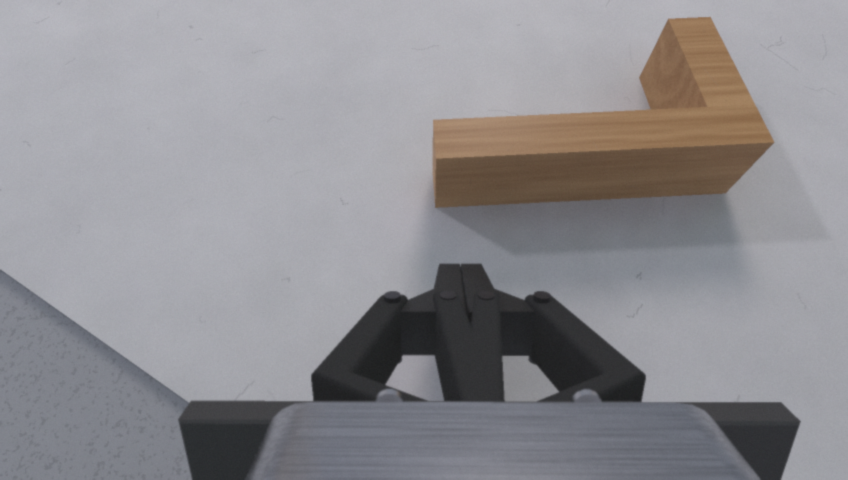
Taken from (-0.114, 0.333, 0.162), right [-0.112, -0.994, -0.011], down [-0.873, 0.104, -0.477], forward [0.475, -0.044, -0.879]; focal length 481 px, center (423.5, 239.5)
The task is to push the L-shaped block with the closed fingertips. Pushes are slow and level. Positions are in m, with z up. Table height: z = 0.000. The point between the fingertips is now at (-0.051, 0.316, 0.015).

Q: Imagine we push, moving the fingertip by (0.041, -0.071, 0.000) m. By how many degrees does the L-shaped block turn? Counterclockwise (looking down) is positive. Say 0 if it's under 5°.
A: 0

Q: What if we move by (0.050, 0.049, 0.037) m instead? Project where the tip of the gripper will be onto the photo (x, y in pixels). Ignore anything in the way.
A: (285, 103)
